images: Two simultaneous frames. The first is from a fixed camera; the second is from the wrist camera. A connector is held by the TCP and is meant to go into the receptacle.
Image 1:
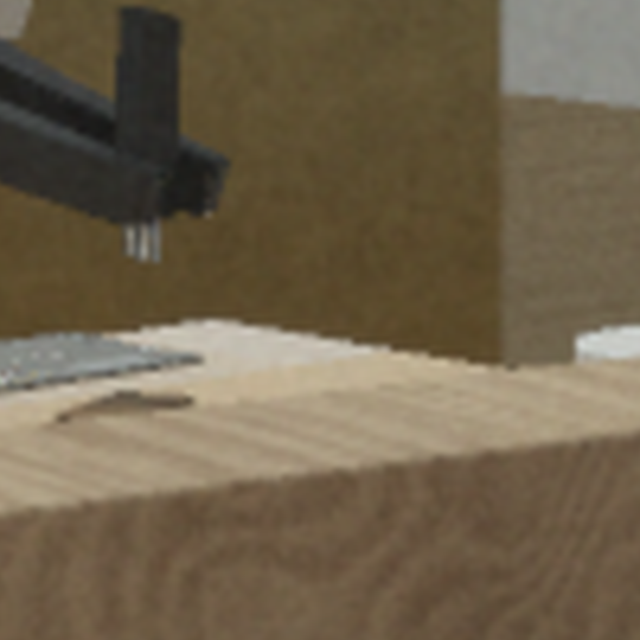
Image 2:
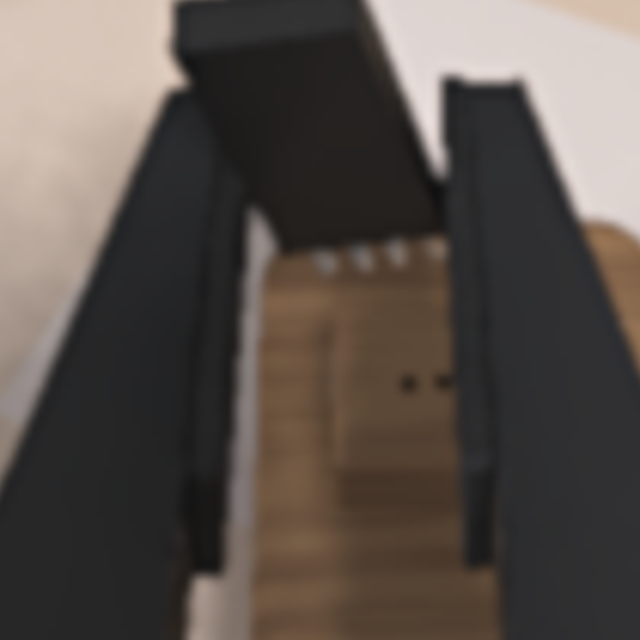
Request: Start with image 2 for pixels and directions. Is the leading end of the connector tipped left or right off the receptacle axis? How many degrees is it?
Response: 12.7° right

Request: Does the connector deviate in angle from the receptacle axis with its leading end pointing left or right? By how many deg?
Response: 12.7° right
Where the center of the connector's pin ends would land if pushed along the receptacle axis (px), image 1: [145, 396]
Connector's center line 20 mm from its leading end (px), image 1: [147, 109]
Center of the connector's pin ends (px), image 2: [381, 259]
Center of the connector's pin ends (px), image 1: [142, 259]
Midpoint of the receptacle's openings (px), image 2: [460, 381]
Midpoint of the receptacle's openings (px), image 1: [124, 404]
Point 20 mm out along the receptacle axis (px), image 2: [473, 242]
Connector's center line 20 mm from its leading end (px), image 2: [314, 119]

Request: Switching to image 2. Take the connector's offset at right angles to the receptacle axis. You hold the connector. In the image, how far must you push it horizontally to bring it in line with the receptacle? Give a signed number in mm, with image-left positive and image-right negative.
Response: -6.2 mm

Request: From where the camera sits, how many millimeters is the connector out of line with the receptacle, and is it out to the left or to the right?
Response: 6.2 mm, to the left

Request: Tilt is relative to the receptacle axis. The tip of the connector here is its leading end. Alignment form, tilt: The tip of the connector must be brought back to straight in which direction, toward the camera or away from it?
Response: The tip must be brought back 5.2° toward the camera.

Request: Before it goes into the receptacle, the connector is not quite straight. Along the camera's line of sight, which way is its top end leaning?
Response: Toward the camera

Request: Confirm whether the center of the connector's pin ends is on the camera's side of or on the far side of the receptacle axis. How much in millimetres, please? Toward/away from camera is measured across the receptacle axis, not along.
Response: 0.9 mm to the camera's side
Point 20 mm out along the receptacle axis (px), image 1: [122, 254]
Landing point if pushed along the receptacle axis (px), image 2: [376, 386]
